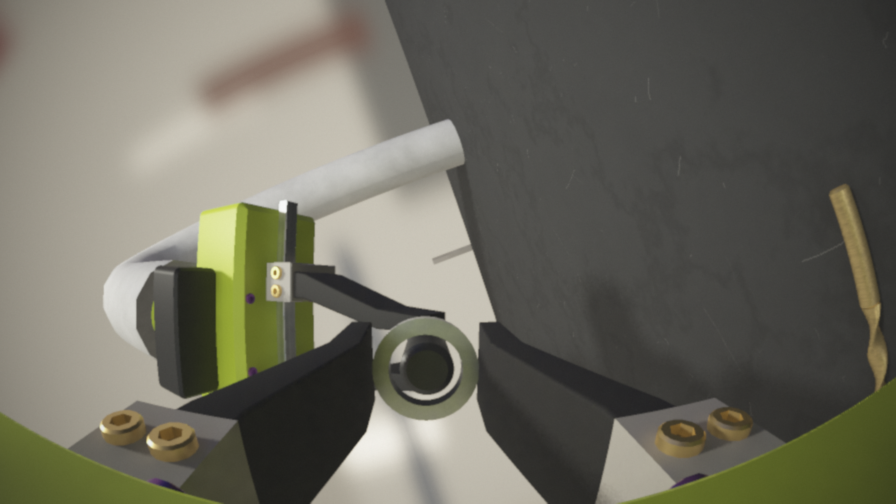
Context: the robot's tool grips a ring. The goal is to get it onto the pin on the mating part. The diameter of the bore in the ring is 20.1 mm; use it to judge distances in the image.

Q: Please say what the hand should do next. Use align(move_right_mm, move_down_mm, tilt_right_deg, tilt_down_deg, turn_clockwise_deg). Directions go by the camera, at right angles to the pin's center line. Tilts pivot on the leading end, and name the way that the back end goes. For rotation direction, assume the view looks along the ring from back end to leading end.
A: align(0.4, 1.3, 0, 0, 0)
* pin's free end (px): [427, 370]
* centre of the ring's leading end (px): [425, 366]
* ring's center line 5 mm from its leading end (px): [425, 370]
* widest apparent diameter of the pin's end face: 42 px
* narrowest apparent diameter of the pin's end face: 40 px
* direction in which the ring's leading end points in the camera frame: [-0.06, 0.08, 0.99]
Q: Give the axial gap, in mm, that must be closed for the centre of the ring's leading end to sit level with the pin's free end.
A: Hard to tell from nearly end-on: about 0 to 7 mm. A side view would help.
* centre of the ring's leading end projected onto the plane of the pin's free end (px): [425, 366]
